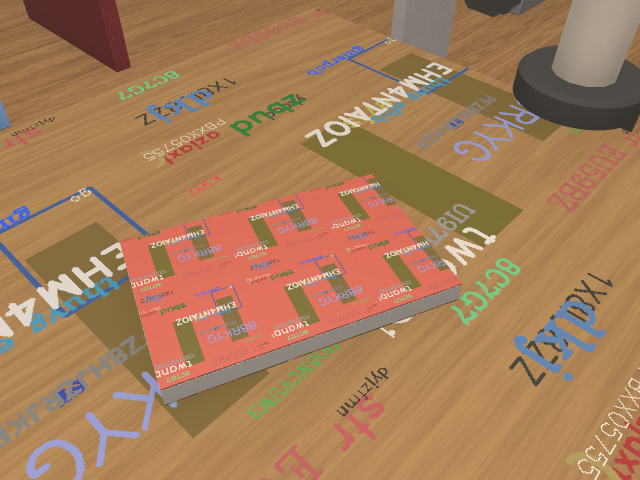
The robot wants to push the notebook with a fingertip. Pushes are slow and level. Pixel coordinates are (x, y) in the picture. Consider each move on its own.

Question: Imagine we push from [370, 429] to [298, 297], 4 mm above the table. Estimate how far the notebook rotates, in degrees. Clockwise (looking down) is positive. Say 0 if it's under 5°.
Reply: 0

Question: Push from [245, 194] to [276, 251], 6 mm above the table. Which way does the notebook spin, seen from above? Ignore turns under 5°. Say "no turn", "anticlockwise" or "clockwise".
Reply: no turn

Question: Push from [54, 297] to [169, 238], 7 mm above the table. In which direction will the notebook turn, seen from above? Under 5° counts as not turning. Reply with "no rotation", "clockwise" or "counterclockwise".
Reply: clockwise

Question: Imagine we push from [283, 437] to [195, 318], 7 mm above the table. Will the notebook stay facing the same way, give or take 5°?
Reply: No

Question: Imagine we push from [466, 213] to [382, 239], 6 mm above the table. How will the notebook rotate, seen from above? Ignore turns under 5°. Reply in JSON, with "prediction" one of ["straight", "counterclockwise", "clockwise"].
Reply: {"prediction": "straight"}

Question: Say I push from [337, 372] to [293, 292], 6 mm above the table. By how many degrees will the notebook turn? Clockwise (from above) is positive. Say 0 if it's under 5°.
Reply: 0
